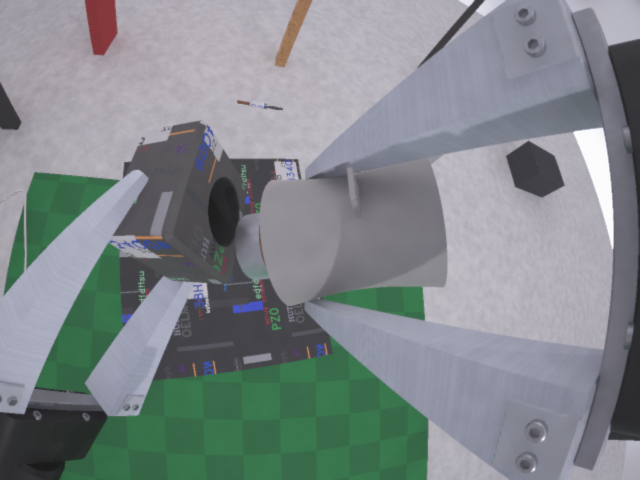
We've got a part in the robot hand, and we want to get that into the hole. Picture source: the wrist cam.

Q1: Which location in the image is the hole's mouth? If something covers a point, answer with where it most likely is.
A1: (225, 211)

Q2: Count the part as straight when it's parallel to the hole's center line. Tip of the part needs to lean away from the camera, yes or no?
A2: No

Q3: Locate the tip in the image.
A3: (249, 247)

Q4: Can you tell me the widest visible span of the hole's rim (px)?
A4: 67 px

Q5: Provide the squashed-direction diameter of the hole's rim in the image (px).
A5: 30 px

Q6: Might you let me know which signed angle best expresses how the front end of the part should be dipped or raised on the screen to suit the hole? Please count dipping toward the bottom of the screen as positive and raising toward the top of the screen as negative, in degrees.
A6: -8°

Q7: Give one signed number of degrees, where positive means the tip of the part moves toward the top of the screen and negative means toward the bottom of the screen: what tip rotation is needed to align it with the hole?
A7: 8

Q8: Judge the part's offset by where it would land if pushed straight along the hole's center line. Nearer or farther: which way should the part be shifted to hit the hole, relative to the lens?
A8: Nearer

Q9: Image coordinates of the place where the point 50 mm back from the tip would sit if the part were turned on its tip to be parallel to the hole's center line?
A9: (355, 248)

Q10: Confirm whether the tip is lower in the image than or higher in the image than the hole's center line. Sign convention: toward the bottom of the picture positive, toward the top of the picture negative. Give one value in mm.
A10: 17.1

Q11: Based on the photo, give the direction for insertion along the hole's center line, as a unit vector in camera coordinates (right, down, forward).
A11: [-0.98, 0.00, 0.17]

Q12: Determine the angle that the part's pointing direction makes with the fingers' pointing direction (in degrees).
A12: 46°

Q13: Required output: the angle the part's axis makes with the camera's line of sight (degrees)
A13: 65°

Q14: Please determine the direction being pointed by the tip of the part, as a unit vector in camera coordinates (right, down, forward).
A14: [-0.97, 0.14, 0.21]

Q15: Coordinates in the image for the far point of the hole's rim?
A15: (238, 213)
